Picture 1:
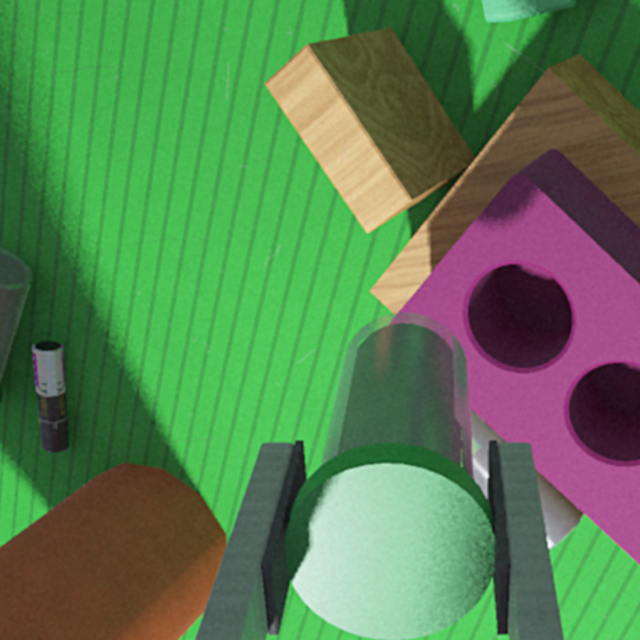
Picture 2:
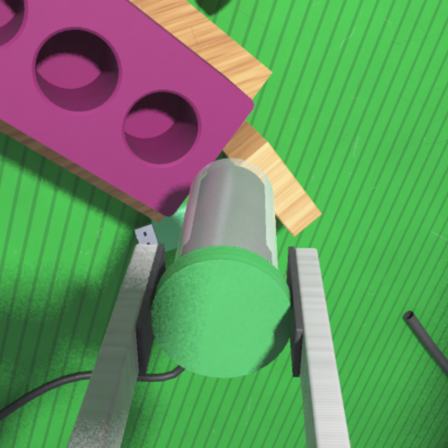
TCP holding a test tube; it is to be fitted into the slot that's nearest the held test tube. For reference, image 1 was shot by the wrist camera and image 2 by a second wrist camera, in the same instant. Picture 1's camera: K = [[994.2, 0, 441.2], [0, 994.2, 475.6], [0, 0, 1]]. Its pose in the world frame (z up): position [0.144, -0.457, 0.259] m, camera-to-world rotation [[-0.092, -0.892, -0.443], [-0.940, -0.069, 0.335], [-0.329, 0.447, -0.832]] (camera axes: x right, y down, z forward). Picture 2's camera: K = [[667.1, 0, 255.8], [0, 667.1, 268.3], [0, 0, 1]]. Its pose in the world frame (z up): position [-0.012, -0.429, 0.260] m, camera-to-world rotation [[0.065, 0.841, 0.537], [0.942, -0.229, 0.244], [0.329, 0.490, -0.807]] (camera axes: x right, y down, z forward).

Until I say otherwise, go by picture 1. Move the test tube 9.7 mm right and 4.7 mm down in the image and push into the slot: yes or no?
No. Tilt the test tube's rear end 19° left, pivoting on its tip. Then make that move, and push it straight in.
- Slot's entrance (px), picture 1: (518, 318)
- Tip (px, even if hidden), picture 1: (405, 370)
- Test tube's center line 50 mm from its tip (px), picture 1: (395, 498)
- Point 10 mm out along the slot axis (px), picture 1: (506, 331)
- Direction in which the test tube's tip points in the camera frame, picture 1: [0.00, -0.49, 0.87]
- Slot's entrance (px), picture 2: (162, 129)
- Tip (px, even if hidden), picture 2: (231, 196)
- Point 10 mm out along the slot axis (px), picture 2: (168, 139)
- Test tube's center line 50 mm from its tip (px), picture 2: (224, 283)
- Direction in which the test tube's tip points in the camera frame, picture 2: [0.00, -0.49, 0.87]
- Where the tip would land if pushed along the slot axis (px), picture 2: (189, 140)
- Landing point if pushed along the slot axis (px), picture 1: (480, 295)
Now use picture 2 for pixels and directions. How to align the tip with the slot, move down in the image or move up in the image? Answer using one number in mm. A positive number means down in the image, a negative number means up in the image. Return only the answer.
-4.9
